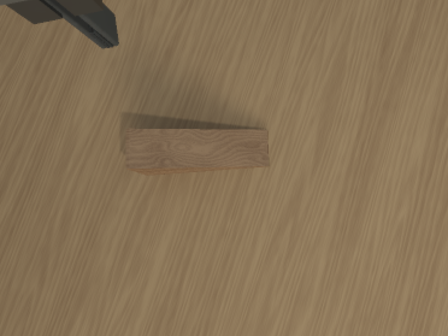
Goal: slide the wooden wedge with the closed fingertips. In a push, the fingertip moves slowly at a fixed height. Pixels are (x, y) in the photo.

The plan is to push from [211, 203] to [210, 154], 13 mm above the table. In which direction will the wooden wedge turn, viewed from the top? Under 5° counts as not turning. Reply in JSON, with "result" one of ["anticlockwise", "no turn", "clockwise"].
{"result": "anticlockwise"}
